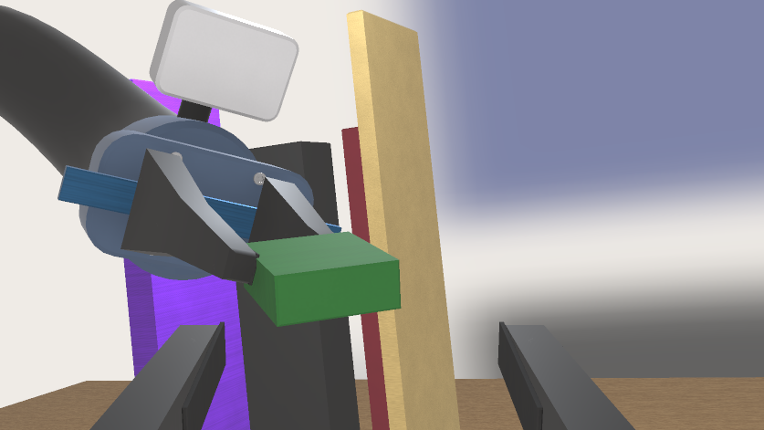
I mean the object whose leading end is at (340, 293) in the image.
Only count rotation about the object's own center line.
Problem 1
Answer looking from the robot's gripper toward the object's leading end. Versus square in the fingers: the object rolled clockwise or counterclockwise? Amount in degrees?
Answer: clockwise, 18.5°
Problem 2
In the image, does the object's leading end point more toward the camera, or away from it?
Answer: toward
